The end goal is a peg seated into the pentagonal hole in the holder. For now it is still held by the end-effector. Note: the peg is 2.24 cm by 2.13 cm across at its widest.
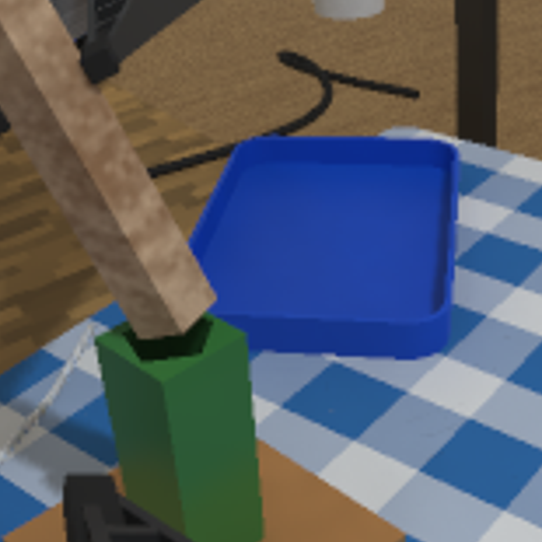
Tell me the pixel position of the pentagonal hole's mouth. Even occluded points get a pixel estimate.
[169, 335]

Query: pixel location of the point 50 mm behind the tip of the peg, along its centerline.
[81, 149]

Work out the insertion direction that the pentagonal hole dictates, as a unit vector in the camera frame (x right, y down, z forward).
[0.14, 0.80, 0.58]

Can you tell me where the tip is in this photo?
[176, 313]

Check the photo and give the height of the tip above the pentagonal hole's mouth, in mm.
4 mm

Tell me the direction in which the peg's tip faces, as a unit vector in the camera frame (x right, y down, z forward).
[0.47, 0.76, 0.45]

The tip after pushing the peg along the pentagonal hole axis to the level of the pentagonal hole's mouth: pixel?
[178, 327]

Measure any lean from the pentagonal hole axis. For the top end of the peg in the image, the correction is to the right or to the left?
right

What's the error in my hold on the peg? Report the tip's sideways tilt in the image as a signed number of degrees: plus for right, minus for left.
20°

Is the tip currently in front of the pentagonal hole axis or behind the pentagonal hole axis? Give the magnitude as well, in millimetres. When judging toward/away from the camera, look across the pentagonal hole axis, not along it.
behind, 3 mm

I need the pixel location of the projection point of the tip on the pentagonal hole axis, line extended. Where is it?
[166, 321]

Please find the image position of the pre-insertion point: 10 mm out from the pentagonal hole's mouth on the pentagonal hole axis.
[164, 303]

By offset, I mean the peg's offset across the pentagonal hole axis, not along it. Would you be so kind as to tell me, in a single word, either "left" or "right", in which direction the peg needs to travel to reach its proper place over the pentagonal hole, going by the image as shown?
left

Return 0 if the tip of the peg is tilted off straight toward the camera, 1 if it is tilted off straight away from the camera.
0

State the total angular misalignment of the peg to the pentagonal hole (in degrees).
21°
